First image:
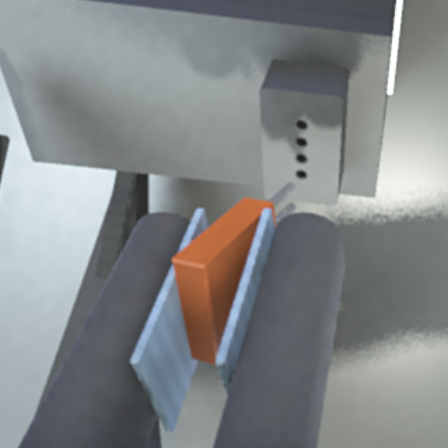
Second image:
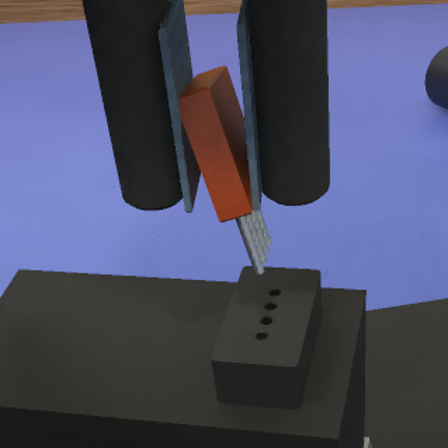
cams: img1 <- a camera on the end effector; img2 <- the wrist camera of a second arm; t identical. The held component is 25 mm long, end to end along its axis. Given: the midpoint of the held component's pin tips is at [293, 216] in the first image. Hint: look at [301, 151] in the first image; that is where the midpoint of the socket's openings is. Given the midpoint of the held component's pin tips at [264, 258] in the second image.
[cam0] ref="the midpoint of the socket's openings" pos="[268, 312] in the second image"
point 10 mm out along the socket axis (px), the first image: [290, 191]
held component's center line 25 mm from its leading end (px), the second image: [201, 82]
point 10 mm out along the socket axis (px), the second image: [263, 259]
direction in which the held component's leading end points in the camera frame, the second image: [0.33, 0.83, 0.45]
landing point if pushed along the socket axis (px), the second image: [270, 325]
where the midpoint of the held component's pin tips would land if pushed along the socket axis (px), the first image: [306, 165]
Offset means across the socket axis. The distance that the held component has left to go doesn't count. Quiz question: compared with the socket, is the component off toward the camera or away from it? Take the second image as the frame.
Toward it
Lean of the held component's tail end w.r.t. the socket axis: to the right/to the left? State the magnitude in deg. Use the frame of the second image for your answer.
left, 14°
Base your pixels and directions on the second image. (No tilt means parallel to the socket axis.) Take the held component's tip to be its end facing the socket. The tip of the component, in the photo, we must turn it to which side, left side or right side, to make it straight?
left
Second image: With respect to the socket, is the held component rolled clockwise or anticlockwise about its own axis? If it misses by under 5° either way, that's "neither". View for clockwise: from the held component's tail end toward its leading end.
anticlockwise
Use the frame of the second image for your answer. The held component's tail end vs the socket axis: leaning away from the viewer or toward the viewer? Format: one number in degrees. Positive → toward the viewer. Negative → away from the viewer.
-16
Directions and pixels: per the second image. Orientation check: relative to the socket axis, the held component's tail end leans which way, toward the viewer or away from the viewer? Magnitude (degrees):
away, 16°
